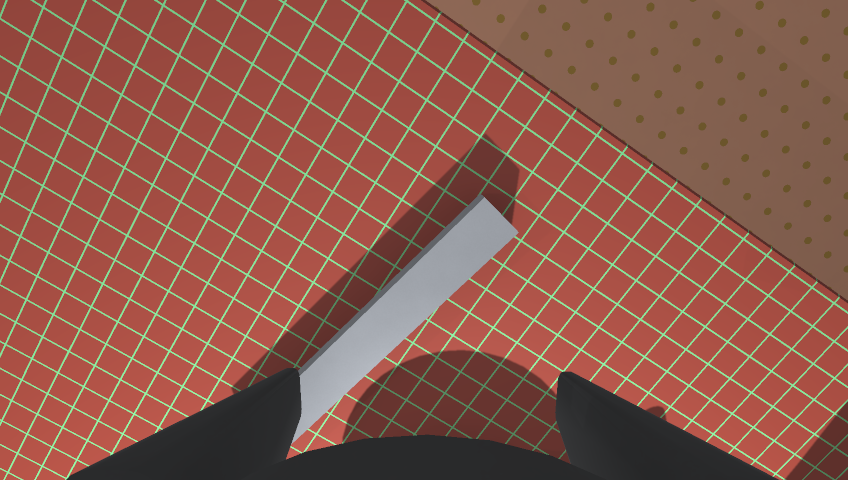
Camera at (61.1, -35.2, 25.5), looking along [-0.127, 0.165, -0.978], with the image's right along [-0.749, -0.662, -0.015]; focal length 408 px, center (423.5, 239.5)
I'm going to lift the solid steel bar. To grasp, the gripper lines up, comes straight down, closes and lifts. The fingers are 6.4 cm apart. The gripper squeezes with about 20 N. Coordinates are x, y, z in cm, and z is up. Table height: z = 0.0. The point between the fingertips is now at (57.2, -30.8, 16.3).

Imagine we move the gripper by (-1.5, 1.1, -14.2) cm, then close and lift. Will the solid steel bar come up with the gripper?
No
